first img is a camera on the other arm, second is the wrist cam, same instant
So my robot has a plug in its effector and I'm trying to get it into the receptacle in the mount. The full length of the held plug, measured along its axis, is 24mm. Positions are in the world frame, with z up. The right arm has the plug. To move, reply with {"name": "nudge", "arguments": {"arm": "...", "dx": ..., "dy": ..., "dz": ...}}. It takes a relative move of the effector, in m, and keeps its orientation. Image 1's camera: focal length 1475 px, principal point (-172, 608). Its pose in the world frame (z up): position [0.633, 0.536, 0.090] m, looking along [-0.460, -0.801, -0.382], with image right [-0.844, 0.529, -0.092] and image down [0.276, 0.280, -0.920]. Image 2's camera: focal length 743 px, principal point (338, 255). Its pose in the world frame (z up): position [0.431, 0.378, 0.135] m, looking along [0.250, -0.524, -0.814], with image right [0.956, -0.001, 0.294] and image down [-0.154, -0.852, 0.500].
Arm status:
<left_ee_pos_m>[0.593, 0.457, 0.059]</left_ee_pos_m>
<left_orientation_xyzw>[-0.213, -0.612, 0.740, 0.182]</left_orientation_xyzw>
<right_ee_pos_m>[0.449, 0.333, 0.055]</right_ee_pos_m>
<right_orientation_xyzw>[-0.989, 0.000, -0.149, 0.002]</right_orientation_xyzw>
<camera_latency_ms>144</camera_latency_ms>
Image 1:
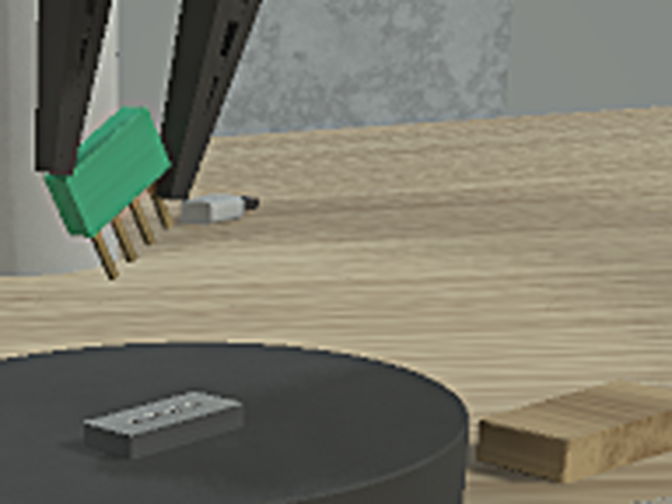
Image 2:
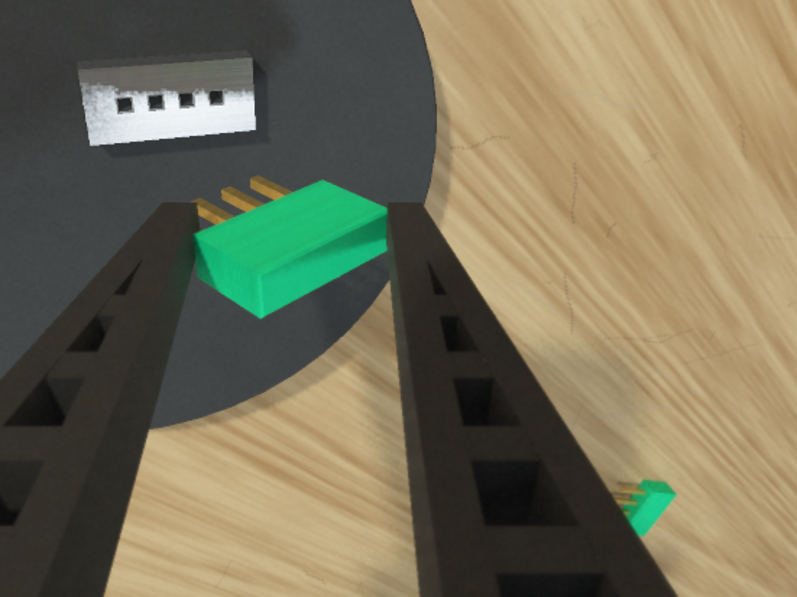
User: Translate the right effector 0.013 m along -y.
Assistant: {"name": "nudge", "arguments": {"arm": "right", "dx": 0.000, "dy": -0.013, "dz": 0.000}}
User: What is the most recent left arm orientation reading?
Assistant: [-0.213, -0.612, 0.740, 0.182]
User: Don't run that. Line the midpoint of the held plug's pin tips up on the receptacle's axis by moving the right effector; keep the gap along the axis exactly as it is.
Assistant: {"name": "nudge", "arguments": {"arm": "right", "dx": -0.002, "dy": 0.004, "dz": 0.000}}
